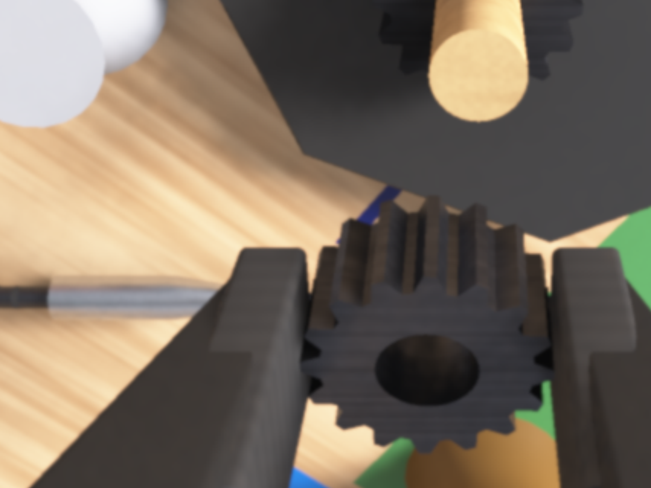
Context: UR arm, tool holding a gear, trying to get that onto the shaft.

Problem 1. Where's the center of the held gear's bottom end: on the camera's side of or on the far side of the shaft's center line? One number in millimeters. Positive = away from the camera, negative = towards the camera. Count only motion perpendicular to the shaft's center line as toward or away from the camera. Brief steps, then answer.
Leading end at (431, 287), shaft at (478, 76)
Gap along the axis ≈ 3.7 mm
Pushed straight on, it lands at (432, 268)
Its miss has a component of 193.8 px away from the camera
Scale that way ≈ 8.61 px/mm
Offset = 193.8 / 8.61 = 22.5 mm
So: 22.5

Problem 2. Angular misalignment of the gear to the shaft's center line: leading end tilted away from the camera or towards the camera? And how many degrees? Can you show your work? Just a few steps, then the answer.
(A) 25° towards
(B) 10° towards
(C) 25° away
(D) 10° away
If it were straight, the gear would be seen about 33° from end-on
It's seen about 43° from end-on
Its tail end leans 43 - 33 = 10° away from the camera, so its leading end points towards the camera
So: B
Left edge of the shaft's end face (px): (429, 74)
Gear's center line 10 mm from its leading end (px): (427, 358)
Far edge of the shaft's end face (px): (476, 120)
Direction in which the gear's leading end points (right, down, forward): [0.00, -0.60, 0.80]
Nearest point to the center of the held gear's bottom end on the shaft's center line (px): (478, 90)
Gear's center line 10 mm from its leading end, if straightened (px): (427, 343)
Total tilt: 10°
